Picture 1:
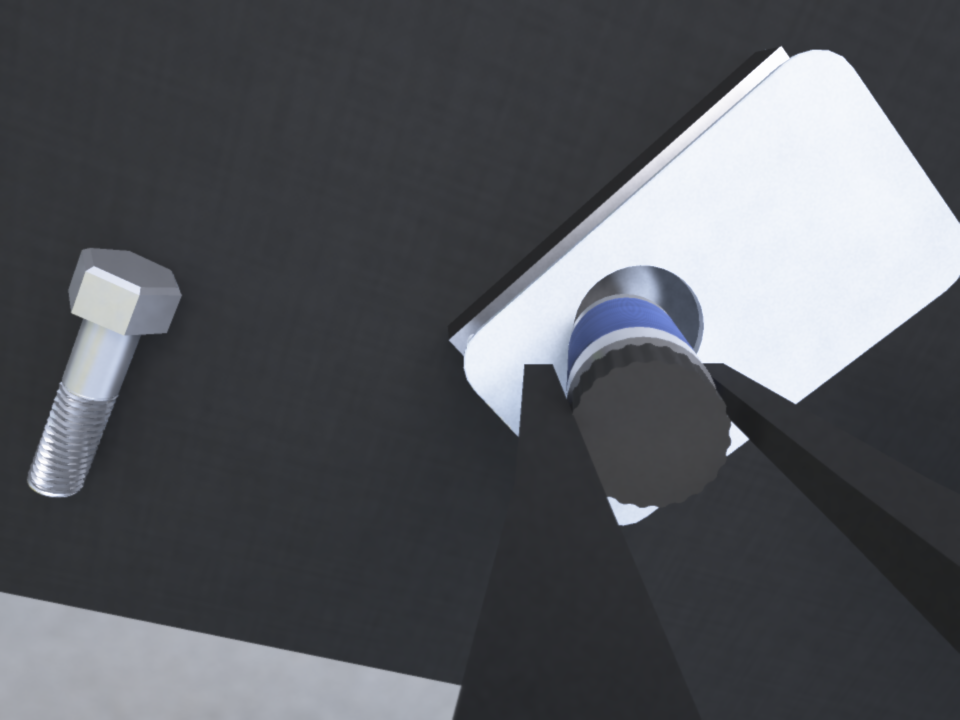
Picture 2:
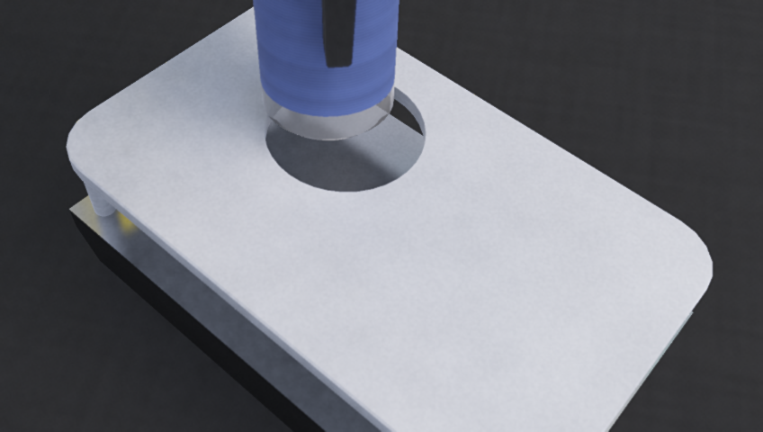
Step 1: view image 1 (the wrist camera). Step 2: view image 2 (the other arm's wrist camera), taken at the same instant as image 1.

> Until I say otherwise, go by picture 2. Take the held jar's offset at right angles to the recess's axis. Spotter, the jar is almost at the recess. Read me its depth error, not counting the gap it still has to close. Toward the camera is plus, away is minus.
-4.4 mm

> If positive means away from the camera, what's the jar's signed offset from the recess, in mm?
+4.4 mm

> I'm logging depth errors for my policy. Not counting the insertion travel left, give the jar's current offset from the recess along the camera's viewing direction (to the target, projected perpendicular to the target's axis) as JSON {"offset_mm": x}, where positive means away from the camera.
{"offset_mm": 4.4}

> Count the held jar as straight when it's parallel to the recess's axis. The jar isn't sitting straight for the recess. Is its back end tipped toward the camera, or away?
Away

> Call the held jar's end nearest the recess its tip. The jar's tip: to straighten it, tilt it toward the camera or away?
Away, by 8°.

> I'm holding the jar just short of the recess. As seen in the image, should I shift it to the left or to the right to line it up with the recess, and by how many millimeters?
To the right, 3.8 mm

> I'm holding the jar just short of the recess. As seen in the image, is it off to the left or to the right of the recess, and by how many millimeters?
To the left, 3.8 mm
